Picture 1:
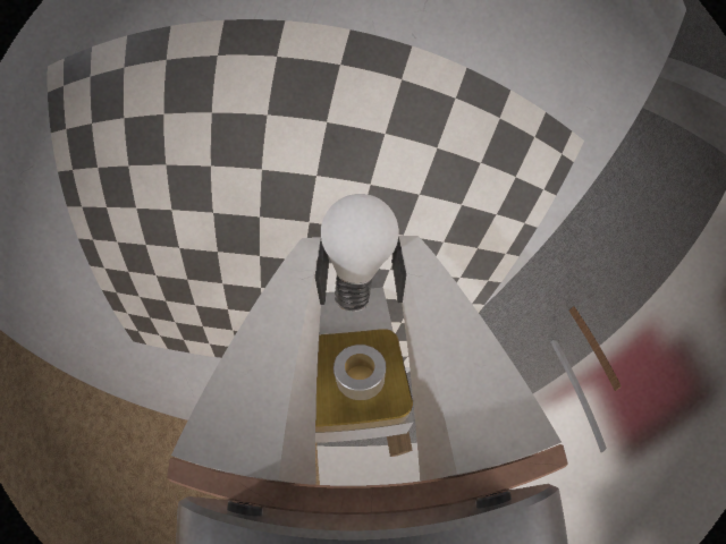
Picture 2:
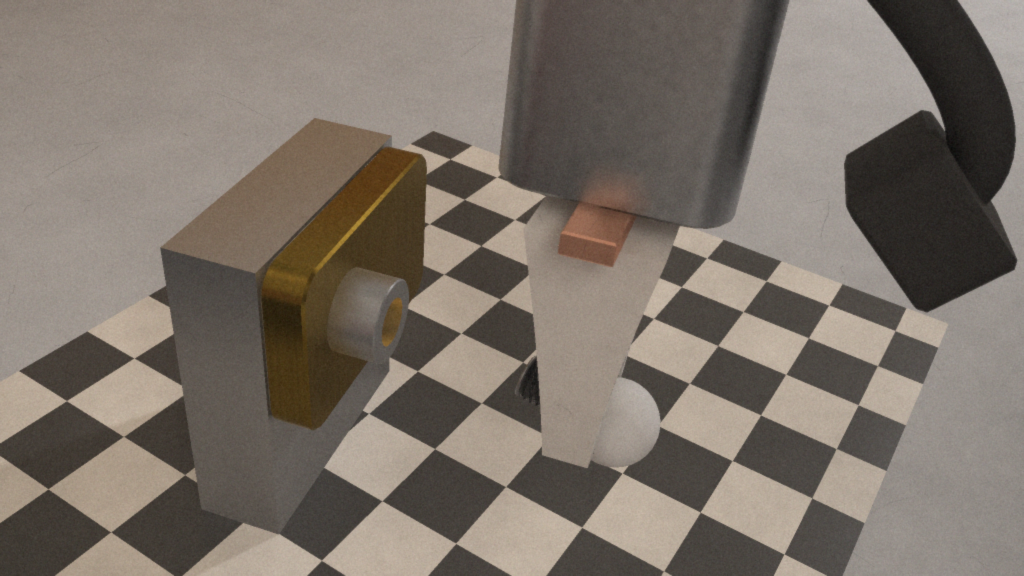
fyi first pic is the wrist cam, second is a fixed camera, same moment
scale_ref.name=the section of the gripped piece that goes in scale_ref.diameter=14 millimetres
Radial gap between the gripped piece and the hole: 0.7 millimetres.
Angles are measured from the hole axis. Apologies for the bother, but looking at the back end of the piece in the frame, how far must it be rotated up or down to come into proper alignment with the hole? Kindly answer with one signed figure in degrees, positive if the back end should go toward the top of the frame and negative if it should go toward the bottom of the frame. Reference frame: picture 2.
+12°
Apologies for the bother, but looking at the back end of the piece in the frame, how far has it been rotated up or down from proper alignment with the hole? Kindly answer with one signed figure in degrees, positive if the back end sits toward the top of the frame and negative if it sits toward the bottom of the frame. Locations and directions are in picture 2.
-12°
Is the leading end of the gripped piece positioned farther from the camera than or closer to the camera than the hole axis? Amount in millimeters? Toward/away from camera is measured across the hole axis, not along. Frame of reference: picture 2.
Farther, 6.1 mm
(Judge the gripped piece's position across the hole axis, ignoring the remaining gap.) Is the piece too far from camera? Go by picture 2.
Yes
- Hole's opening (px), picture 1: (359, 366)
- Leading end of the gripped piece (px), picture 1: (351, 301)
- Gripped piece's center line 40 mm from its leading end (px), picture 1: (363, 205)
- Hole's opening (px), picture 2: (392, 321)
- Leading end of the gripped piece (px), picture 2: (525, 374)
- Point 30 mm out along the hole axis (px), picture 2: (485, 347)
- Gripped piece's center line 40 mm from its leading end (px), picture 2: (645, 437)
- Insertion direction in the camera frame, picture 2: [-0.95, -0.24, 0.20]
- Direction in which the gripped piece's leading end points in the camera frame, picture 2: [-0.87, -0.44, 0.23]
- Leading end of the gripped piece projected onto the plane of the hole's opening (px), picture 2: (393, 338)
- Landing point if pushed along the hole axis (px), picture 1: (355, 354)
